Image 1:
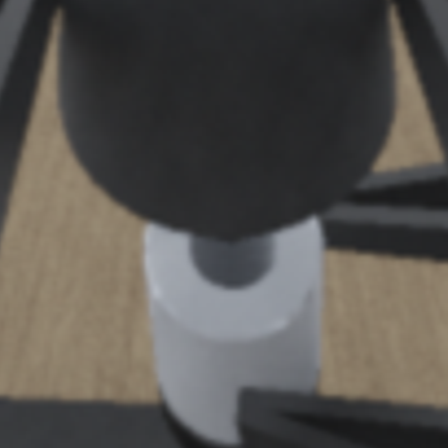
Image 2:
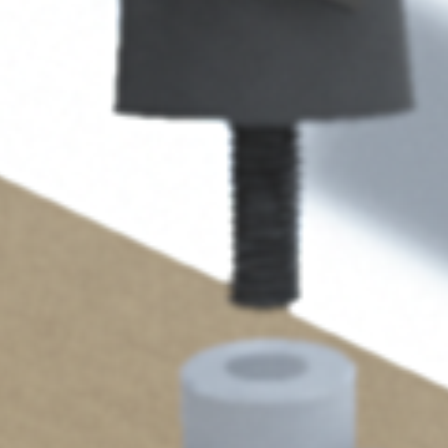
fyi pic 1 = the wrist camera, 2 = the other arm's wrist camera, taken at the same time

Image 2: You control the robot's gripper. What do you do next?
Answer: It's lined up and straight, so guide it straight in.
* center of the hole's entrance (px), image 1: x=233, y=245
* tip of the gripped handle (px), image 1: x=231, y=204
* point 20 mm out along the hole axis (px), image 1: x=228, y=115
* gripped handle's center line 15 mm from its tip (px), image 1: x=227, y=103
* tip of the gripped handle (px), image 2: x=266, y=300
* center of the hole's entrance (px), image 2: x=267, y=366
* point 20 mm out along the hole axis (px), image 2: x=263, y=166
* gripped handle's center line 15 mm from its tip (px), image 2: x=263, y=148
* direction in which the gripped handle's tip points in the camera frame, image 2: [0.02, 0.99, 0.17]
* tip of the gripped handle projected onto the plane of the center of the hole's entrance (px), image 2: x=267, y=366
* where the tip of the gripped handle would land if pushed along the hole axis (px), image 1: x=233, y=245
